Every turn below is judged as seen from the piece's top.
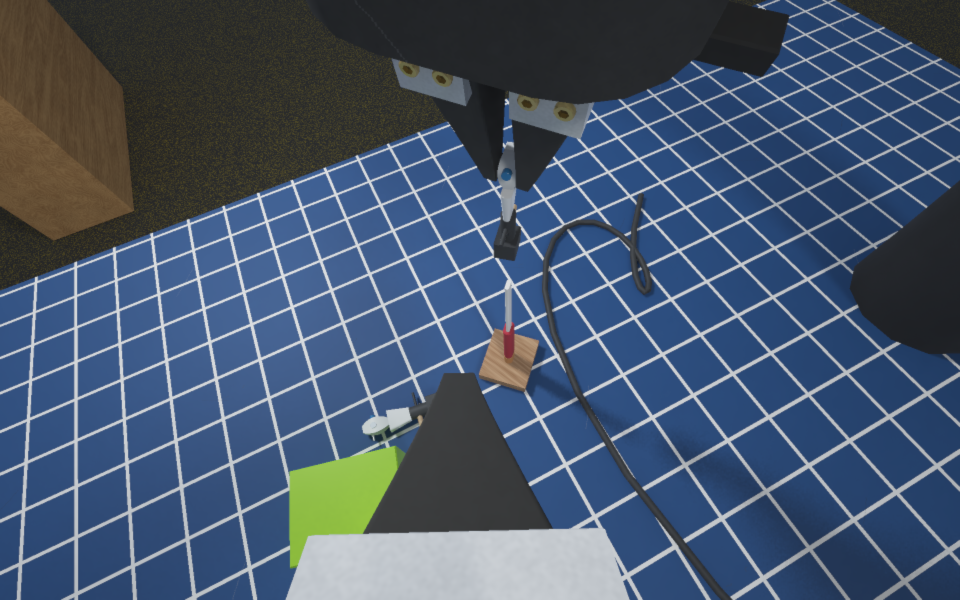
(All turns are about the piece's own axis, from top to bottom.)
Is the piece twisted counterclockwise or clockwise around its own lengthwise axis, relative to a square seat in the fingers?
counterclockwise
